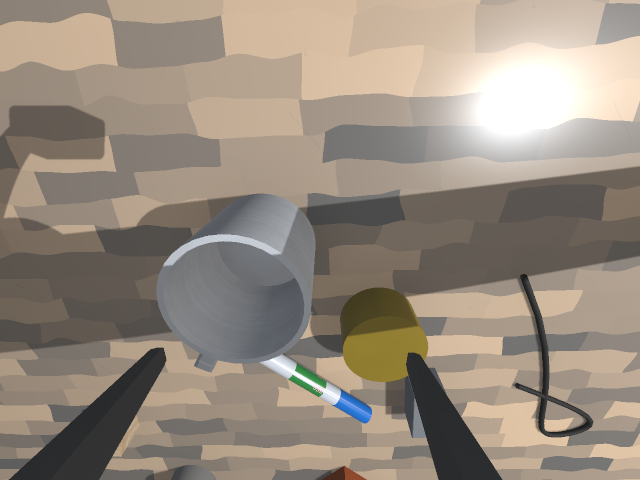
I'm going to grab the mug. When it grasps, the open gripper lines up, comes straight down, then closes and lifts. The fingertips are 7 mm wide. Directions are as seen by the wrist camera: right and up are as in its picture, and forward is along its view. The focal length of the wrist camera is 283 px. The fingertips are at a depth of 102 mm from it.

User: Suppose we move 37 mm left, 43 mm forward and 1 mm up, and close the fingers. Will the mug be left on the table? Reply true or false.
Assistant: true

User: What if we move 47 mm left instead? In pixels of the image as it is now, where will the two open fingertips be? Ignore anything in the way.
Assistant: [36, 353] and [277, 358]

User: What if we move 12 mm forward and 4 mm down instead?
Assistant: [181, 352] and [398, 356]
